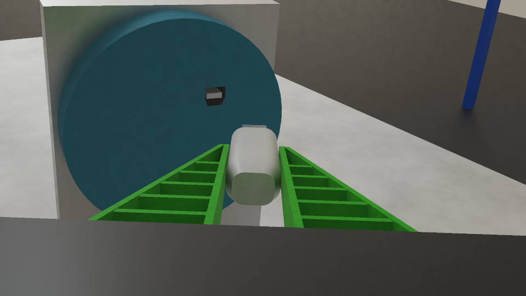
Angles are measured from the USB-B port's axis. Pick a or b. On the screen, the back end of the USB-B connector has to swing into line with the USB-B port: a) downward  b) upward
a
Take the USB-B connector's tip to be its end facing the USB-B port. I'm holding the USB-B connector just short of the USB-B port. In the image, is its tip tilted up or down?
Down
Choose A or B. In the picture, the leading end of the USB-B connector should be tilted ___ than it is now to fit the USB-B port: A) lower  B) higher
B
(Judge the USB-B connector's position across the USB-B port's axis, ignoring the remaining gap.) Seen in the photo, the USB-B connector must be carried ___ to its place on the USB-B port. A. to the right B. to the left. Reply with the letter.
A
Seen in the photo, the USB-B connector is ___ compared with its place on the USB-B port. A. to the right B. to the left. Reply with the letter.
B
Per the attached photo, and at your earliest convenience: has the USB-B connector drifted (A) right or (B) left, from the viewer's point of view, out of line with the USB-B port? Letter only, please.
B
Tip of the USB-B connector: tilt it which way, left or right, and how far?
24° to the left
